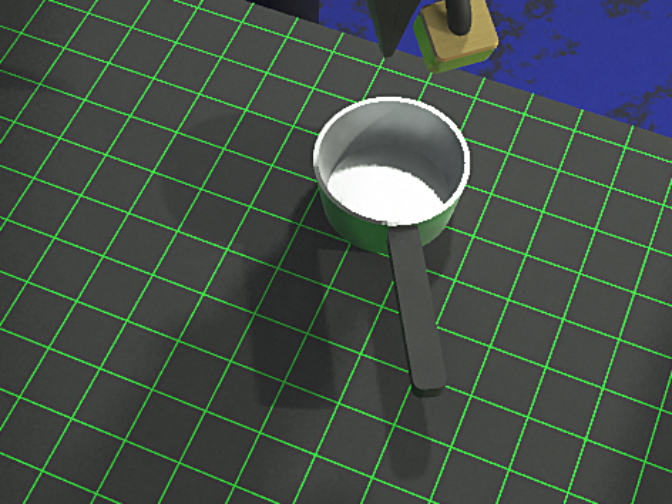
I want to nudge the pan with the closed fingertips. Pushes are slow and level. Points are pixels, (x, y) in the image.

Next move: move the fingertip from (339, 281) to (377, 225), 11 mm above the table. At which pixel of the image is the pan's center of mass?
(391, 194)

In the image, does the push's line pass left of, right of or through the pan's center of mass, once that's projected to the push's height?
Through it

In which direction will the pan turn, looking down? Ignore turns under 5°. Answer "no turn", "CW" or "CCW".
no turn
